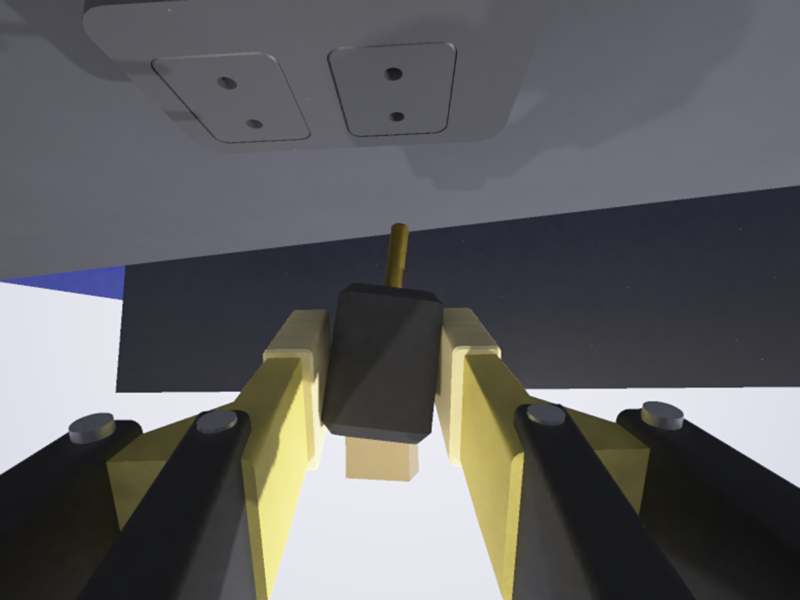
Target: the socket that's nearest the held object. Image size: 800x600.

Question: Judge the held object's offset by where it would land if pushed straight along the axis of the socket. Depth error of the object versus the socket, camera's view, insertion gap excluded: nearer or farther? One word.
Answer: farther
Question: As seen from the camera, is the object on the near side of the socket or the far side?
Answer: far
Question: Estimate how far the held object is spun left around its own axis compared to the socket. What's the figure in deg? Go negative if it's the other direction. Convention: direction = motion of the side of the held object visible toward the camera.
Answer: -4.4
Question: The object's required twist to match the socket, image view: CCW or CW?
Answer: CCW
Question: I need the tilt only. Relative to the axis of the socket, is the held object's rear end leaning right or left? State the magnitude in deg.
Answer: Left, 8.2°
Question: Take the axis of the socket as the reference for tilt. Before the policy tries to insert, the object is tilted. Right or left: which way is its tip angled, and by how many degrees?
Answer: Right, 8.2 degrees
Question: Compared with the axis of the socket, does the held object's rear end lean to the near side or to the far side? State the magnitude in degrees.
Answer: Near side, 1.4°
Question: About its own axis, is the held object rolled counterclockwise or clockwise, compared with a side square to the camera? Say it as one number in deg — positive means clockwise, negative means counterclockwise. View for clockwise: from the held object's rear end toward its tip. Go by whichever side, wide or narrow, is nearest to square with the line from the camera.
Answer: 0.0
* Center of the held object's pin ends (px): (398, 237)
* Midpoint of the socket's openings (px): (394, 97)
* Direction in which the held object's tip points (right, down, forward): [0.12, -0.98, 0.18]
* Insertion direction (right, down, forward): [-0.03, -0.99, 0.16]
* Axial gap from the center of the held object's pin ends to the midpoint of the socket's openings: 40.5 mm
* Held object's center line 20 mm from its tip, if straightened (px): (401, 311)
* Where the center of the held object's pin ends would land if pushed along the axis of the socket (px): (394, 100)
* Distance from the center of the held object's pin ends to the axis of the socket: 1.4 mm
